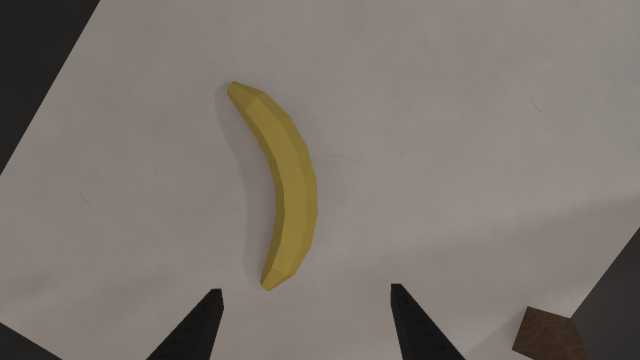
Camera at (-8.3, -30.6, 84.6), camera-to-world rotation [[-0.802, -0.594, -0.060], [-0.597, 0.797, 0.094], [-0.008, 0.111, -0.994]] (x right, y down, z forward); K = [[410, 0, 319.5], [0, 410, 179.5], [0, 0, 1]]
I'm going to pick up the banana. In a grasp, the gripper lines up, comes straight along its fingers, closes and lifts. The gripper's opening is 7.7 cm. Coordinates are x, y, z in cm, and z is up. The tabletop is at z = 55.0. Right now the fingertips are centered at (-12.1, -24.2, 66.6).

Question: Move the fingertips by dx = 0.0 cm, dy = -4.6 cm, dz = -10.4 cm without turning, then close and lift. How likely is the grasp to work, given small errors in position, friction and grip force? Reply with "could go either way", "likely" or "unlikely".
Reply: unlikely

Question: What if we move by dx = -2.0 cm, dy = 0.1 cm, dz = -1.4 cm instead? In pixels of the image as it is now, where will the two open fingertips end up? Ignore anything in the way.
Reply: (260, 312) and (415, 308)

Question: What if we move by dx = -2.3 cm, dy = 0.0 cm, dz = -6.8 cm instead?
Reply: (279, 276) and (402, 273)

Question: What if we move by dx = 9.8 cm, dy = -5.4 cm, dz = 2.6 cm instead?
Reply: (73, 62) and (281, 54)

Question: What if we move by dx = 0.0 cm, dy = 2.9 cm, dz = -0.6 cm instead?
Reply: (191, 339) and (351, 335)

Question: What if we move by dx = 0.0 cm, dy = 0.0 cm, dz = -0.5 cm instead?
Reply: (225, 294) and (389, 289)

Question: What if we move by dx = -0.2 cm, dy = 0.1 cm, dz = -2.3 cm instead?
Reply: (236, 284) and (386, 280)

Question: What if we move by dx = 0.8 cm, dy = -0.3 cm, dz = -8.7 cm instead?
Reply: (247, 236) and (362, 233)
